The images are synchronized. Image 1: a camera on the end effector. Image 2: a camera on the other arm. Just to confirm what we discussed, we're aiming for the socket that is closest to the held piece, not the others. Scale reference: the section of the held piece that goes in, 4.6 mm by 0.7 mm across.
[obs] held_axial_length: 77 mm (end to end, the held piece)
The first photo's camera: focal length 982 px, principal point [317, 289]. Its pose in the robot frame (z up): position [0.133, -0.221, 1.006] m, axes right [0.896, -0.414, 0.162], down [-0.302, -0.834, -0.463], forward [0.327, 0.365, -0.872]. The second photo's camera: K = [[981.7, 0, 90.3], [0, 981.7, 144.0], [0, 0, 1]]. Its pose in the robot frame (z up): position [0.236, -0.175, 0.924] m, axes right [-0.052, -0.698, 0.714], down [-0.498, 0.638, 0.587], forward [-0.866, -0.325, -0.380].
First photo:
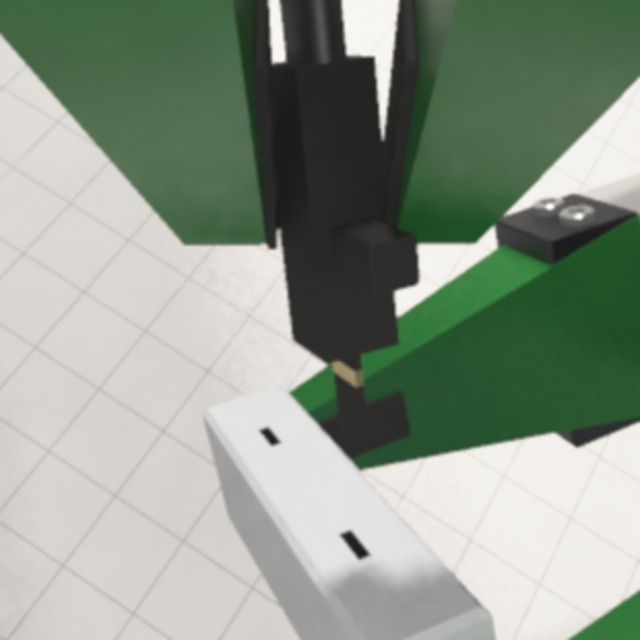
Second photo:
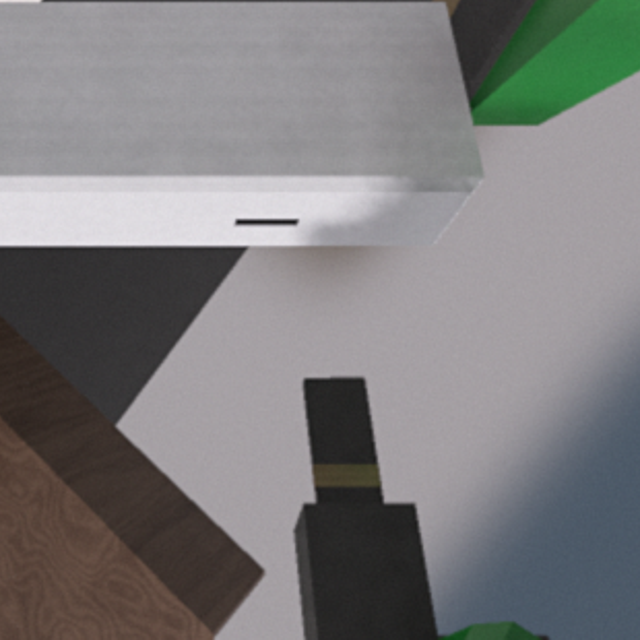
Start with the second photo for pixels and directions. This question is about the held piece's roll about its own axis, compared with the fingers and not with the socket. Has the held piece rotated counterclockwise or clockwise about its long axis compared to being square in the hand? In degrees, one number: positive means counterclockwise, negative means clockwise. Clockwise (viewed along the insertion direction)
25

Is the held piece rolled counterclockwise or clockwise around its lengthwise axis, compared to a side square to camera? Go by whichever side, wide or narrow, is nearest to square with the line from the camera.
clockwise

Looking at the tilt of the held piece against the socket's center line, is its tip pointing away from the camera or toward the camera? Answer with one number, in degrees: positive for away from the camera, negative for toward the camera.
5

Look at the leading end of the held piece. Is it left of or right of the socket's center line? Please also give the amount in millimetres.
right, 3.8 mm

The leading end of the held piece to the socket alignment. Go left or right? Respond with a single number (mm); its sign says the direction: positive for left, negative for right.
3.8
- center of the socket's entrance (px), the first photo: [354, 544]
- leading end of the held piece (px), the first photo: [354, 442]
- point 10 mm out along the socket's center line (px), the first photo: [337, 460]
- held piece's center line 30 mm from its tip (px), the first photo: [322, 124]
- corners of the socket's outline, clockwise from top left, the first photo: [340, 534], [350, 530], [369, 555], [359, 558]
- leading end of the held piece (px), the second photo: [333, 379]
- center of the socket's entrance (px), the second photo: [266, 222]
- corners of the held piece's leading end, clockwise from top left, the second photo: [302, 377], [365, 376], [363, 380], [301, 381]
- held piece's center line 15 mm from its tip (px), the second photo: [361, 592]
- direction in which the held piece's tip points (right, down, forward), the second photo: [0.02, -0.82, 0.58]
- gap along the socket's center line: 13.5 mm
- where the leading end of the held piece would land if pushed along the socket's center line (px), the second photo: [313, 217]
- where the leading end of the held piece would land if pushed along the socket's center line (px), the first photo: [377, 560]
